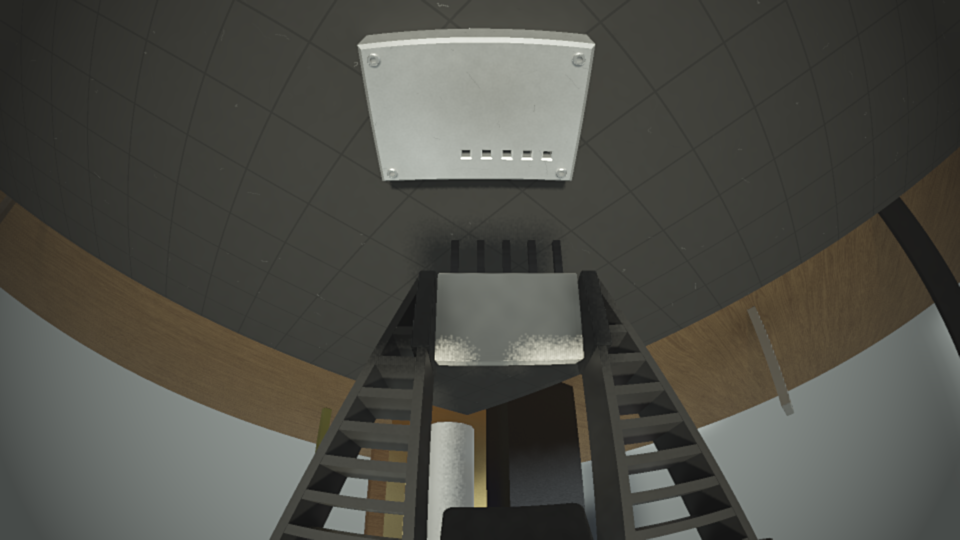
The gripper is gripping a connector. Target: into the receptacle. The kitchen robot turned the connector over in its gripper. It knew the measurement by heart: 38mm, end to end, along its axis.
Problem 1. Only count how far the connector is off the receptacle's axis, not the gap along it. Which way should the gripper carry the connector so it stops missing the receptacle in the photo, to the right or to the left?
It should carry it to the right.

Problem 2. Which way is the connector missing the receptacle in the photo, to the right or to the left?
It's missing it to the left.

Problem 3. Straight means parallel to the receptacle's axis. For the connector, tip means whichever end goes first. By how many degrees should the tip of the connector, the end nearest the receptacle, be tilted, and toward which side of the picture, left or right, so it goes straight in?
2° to the left

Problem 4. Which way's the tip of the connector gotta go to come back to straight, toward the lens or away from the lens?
Away

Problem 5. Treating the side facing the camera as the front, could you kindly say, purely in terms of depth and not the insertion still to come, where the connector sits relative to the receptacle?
Behind it
